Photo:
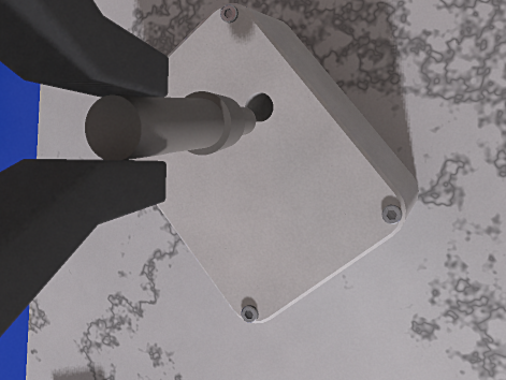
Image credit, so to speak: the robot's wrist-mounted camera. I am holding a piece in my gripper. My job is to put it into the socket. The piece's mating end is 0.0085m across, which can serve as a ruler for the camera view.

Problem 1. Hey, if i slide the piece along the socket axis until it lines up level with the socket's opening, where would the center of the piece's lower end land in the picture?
[259, 119]
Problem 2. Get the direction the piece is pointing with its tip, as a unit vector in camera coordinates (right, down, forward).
[0.44, -0.08, 0.89]
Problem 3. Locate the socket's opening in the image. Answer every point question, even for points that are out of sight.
[259, 107]
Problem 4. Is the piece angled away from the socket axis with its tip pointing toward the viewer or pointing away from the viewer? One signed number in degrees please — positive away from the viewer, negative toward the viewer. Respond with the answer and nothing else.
-1
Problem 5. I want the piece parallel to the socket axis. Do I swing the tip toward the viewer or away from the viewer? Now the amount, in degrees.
Away, 1°
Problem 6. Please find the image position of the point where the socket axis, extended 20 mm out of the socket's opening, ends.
[237, 108]
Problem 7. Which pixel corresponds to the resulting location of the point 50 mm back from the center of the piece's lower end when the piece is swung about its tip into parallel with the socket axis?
[170, 127]
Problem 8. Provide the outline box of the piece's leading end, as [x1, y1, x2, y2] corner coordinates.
[230, 107, 255, 134]
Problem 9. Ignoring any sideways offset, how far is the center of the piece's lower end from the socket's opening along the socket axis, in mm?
15.7 mm
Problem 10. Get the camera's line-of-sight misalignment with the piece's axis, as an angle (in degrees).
20°
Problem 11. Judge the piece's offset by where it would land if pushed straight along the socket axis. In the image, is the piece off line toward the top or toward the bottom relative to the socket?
Toward the bottom
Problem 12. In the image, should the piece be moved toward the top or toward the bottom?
Top
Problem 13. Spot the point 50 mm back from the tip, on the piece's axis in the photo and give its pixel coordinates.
[168, 125]
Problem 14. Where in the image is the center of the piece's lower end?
[243, 120]
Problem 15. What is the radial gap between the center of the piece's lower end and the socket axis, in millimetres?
4.0 mm
